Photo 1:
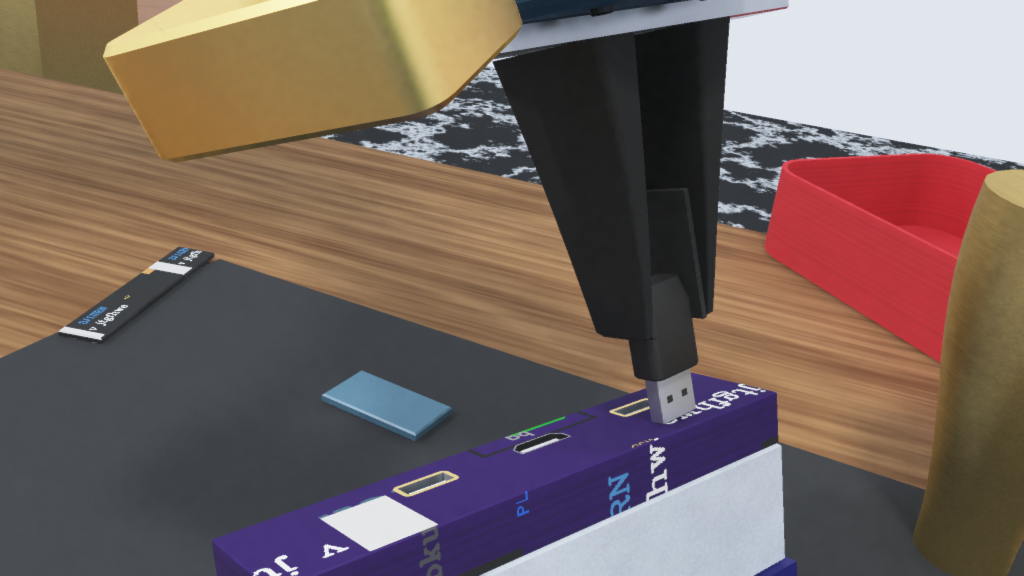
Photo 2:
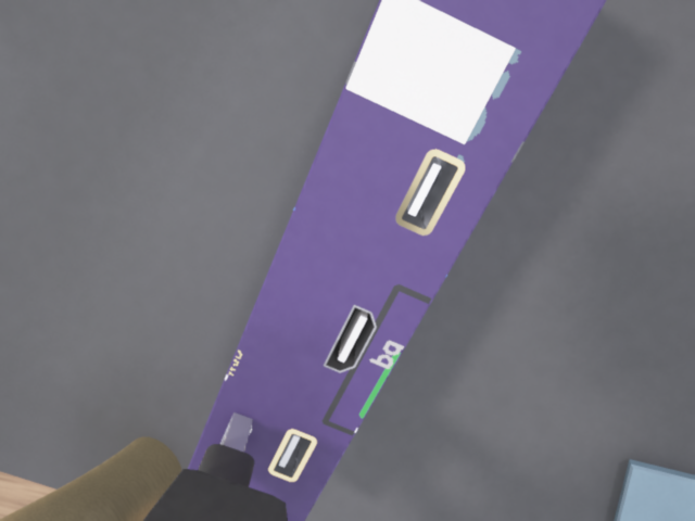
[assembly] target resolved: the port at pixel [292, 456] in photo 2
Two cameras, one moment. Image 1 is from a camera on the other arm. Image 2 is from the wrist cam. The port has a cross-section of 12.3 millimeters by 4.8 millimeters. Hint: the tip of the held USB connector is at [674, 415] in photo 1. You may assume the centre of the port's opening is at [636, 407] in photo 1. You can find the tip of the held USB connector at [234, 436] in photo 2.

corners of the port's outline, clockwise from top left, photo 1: [612, 411], [646, 399], [659, 403], [625, 415]
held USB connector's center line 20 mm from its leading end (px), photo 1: [662, 340]
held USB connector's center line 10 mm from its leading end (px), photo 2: [223, 469]
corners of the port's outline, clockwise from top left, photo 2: [292, 432], [312, 440], [292, 478], [272, 470]
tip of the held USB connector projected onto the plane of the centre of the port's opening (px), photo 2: [235, 433]
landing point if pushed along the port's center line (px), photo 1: [674, 418]
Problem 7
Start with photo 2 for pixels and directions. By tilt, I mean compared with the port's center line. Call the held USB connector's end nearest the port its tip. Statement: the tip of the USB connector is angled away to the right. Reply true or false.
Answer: false
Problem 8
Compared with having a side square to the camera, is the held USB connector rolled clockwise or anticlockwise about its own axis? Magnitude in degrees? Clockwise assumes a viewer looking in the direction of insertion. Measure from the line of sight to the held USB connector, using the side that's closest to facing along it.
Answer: 5° clockwise
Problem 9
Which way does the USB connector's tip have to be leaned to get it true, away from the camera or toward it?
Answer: Toward
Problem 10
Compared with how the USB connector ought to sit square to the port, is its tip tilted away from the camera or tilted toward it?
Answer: Away from the camera
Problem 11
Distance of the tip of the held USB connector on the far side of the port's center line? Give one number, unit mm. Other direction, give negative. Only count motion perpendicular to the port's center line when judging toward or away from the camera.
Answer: -1.3
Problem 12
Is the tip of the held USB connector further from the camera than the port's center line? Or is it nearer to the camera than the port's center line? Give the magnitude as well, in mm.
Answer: 1.3 mm nearer
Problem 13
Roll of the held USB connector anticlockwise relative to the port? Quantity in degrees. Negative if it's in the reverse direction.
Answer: 0
